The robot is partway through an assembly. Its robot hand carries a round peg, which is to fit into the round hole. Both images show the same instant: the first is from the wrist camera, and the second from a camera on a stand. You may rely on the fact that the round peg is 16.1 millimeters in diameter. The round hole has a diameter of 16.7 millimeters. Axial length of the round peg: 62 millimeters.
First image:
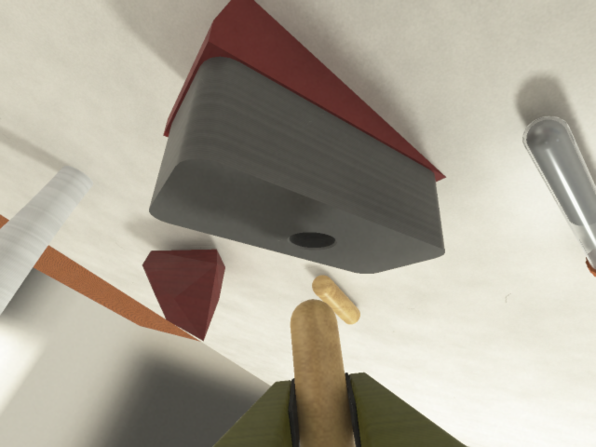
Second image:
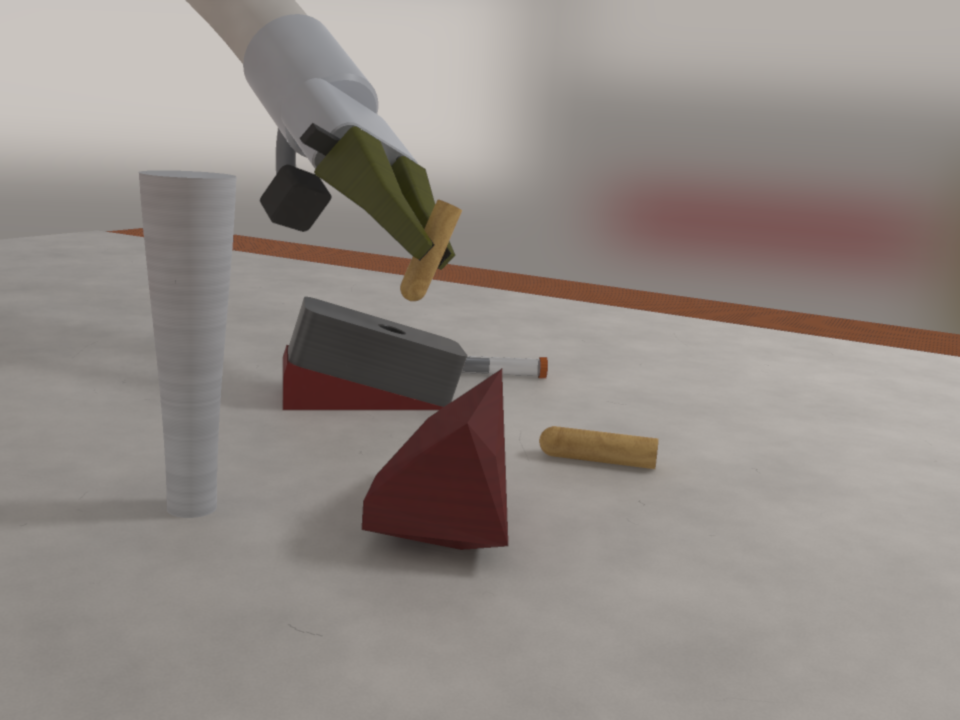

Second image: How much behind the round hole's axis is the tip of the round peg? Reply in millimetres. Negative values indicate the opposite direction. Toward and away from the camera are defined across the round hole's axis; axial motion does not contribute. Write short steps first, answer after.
The second image: tip at x=408, y=300, round hole at x=392, y=329
The first image: tip at x=311, y=300, round hole at x=312, y=241
Let g be the gap along the axis, d the offset away from the second image's camera, and s the offset to the right in the second image
s ≈ 3.7 mm
In the second image it looks 19.3 mm out along the axis: 0.98 g + 0.18 d = 19.3
In the first image it looks 0.5 mm across the axis (right is positive): 0.72 d + 0.69 s = 0.5
Solving: g = 20.2 mm, d = -2.9 mm
Answer: -2.9
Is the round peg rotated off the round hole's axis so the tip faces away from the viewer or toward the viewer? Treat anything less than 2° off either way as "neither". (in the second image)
toward
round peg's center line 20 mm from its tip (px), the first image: x=318, y=361
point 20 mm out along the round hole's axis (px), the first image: x=309, y=297
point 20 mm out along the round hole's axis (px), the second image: x=402, y=297
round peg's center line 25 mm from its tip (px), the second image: x=425, y=261
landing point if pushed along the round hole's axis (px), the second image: x=397, y=331
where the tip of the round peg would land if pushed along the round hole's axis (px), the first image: x=313, y=246
